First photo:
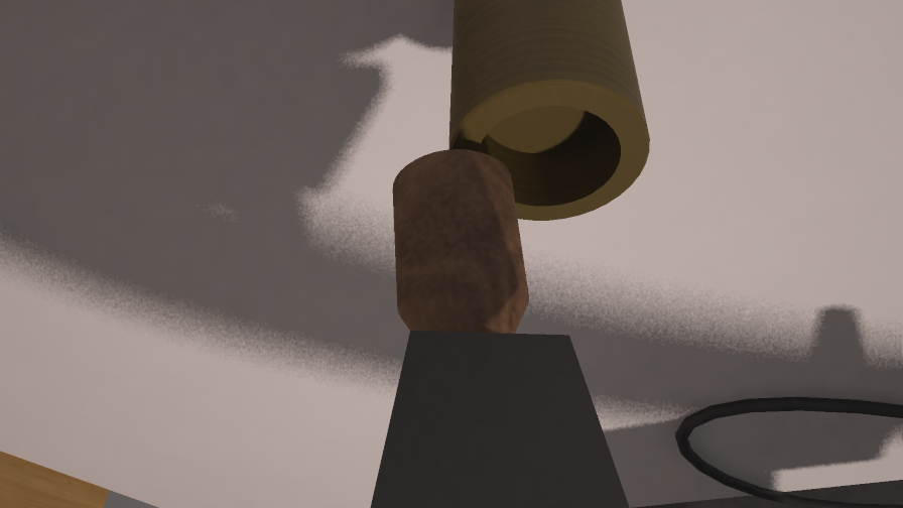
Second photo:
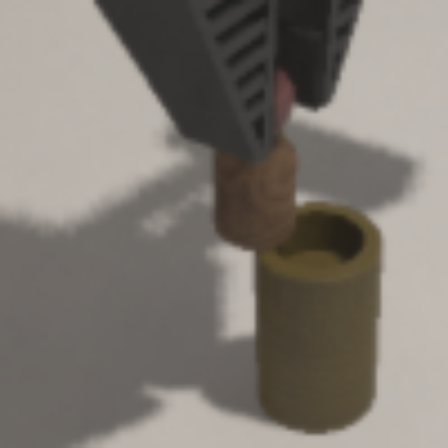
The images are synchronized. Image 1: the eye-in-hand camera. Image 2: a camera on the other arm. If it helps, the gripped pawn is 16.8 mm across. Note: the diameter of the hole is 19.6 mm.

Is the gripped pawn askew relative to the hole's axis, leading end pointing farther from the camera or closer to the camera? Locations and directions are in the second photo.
Farther
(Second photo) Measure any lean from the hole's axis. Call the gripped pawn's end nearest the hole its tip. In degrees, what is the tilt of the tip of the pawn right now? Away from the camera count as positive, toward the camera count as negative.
+8.0°
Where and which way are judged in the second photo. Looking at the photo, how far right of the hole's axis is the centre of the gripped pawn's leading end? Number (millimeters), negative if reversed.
-13
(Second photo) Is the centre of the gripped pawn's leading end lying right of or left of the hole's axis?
Left
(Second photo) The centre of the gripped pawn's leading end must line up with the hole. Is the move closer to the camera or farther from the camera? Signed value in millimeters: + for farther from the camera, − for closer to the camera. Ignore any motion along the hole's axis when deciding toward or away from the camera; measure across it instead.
-4
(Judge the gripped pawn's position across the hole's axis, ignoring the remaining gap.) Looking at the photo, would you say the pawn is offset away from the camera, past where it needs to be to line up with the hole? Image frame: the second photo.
Yes
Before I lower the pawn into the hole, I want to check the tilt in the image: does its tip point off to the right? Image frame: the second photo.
No
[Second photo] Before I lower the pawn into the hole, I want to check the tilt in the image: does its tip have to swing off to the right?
Yes
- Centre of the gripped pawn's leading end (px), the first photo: (452, 184)
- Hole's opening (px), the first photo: (547, 160)
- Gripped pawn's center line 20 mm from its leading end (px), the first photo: (464, 313)
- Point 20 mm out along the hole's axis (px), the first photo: (557, 281)
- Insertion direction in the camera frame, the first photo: [0.02, -0.81, 0.59]
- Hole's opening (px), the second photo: (318, 238)
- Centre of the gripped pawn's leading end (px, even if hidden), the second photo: (254, 224)
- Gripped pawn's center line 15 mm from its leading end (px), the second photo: (254, 171)
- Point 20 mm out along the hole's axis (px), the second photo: (318, 159)
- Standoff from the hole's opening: 1 mm
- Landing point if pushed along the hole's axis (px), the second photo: (254, 229)
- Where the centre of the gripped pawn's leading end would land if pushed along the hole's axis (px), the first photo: (452, 178)
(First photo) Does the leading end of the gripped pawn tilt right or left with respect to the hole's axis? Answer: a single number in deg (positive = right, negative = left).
-5.2
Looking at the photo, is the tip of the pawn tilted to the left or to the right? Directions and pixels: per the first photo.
To the left.
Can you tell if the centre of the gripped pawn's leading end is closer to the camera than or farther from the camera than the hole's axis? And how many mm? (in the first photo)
Farther, 3 mm
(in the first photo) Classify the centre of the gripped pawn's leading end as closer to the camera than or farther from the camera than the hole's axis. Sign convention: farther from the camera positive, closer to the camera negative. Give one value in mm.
3
